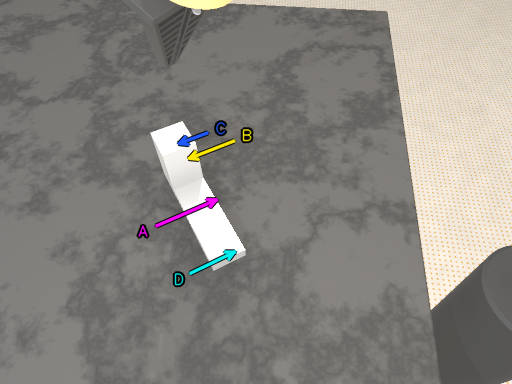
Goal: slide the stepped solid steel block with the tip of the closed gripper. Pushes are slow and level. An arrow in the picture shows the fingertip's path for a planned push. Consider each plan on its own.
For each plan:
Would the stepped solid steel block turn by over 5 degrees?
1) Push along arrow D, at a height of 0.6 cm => Yes.
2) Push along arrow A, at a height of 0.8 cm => Yes.
